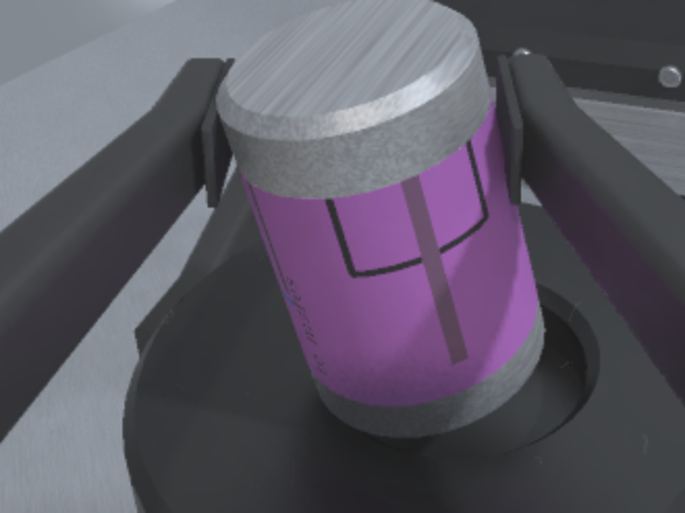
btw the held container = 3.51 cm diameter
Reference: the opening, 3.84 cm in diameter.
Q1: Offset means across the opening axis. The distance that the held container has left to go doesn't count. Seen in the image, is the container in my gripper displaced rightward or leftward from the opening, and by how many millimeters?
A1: Leftward, 4.4 mm
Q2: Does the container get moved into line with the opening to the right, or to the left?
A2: right
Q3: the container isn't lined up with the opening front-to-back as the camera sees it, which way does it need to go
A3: back, away from the camera
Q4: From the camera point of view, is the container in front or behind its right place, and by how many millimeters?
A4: In front, 2.8 mm
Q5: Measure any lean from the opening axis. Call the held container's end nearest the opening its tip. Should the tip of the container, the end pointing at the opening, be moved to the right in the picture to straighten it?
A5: No
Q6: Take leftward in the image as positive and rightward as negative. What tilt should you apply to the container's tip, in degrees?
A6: 9.0°
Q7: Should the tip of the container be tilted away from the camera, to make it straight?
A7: No
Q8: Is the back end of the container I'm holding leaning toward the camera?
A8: Yes.
